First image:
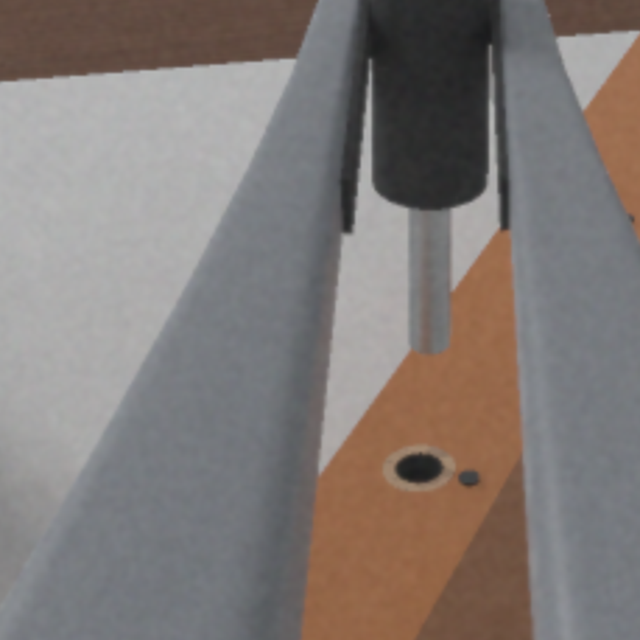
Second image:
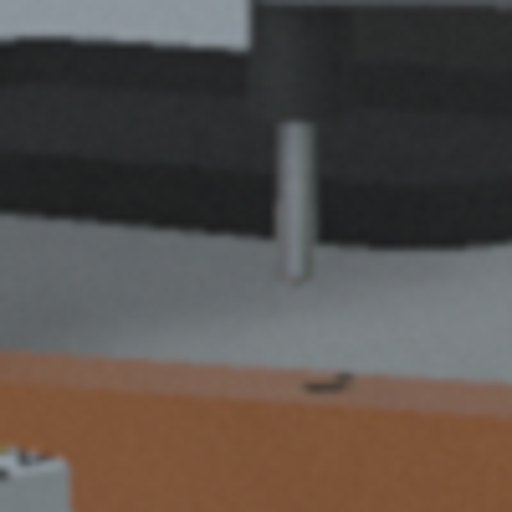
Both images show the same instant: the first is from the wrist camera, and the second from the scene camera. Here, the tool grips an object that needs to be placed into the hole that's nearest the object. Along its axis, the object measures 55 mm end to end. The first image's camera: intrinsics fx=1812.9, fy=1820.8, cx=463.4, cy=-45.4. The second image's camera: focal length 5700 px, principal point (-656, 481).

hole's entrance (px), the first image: (419, 468)
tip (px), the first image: (429, 347)
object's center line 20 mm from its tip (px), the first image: (430, 160)
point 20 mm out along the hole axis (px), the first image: (411, 287)
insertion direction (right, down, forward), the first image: [0.02, 0.93, 0.37]
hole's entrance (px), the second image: (325, 387)
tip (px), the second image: (295, 281)
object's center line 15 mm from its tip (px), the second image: (296, 143)
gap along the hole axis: 12 mm
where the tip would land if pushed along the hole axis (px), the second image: (297, 385)
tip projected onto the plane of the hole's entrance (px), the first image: (433, 448)

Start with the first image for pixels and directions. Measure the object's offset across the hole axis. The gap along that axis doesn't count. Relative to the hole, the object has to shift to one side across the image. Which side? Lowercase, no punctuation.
left

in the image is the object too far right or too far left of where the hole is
too far right

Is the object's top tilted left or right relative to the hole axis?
right

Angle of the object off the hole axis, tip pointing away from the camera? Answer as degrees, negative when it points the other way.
+1

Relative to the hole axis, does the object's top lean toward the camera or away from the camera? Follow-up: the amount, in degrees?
toward, 1 degree

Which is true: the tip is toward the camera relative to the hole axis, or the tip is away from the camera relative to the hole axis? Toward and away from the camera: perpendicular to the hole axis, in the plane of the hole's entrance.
away

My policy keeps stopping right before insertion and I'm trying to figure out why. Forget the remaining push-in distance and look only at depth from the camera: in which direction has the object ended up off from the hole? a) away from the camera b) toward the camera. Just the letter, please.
a

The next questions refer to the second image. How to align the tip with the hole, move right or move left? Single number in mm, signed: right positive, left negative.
+3
